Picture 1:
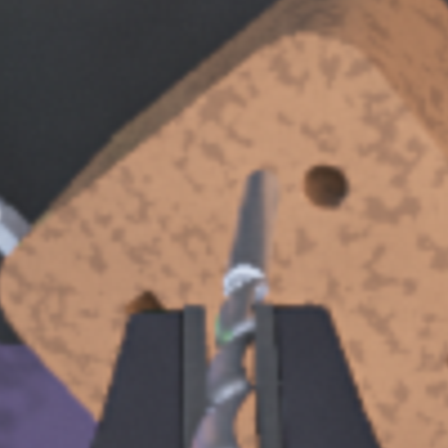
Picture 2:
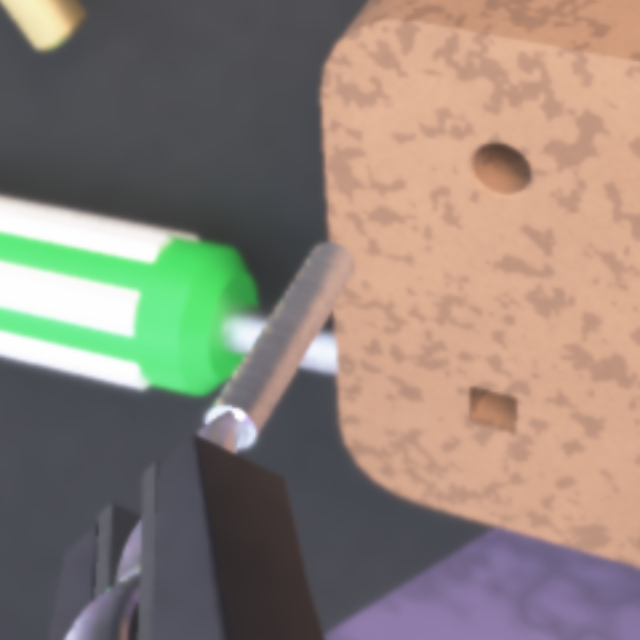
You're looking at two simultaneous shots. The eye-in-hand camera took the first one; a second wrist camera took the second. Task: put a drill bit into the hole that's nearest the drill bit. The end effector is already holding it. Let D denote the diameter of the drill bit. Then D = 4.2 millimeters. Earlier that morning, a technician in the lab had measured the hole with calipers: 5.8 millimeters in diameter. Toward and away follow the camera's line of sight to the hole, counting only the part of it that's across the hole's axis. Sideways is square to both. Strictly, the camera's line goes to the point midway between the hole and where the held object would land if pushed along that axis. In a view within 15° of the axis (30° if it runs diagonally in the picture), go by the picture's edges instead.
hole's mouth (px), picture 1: [324, 187]
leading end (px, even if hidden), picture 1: [261, 186]
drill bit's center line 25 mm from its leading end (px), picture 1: [245, 284]
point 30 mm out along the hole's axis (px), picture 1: [271, 295]
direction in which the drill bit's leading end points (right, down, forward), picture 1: [0.08, -0.50, 0.86]
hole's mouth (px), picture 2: [500, 170]
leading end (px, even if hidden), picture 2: [334, 260]
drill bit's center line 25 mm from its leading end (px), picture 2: [233, 424]
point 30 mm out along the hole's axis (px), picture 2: [375, 378]
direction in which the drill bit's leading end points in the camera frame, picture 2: [0.38, -0.62, 0.69]
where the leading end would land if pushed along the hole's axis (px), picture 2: [418, 132]
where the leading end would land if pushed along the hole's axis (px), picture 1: [298, 125]
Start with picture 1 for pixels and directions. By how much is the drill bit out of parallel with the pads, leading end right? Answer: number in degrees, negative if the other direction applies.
6
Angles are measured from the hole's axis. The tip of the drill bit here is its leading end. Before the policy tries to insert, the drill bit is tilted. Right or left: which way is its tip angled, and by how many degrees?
Left, 8 degrees
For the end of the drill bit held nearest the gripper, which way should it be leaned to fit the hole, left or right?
left
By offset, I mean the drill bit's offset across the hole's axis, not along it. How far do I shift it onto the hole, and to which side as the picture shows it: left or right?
6.5 mm to the right
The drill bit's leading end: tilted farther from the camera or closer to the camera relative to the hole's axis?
farther
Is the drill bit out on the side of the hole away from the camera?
No
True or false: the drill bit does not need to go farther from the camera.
False
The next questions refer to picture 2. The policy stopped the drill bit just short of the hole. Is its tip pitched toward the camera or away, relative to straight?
Its tip is pitched away from the camera.
